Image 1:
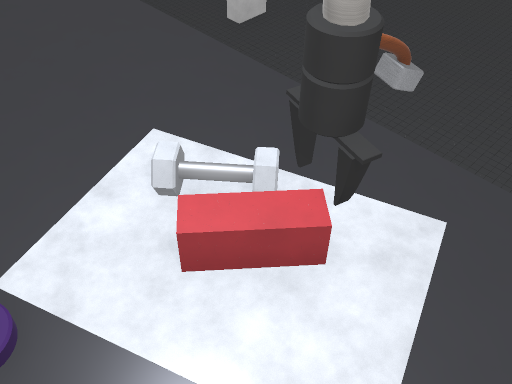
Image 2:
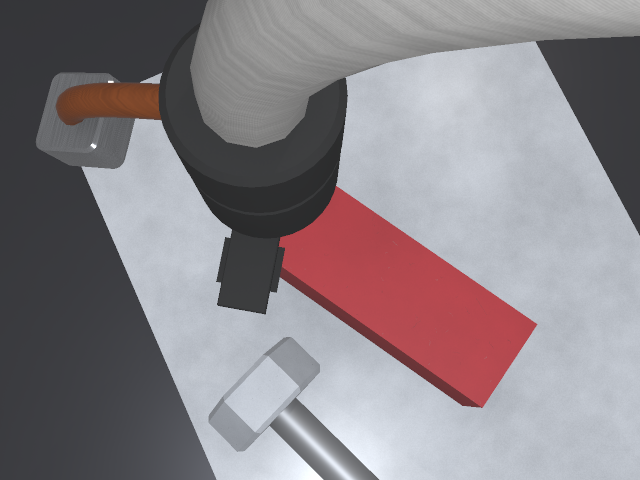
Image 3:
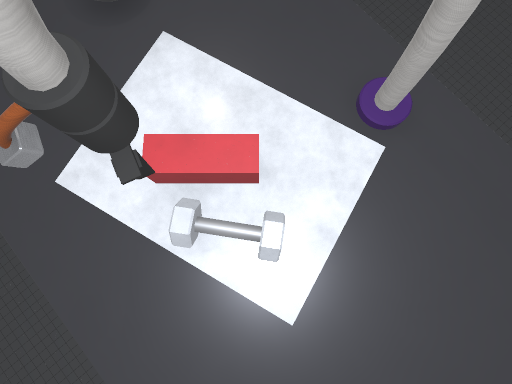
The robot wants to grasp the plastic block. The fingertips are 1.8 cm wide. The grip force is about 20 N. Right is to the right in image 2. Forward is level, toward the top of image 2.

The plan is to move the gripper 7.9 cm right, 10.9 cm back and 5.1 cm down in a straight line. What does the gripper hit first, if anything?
The plastic block
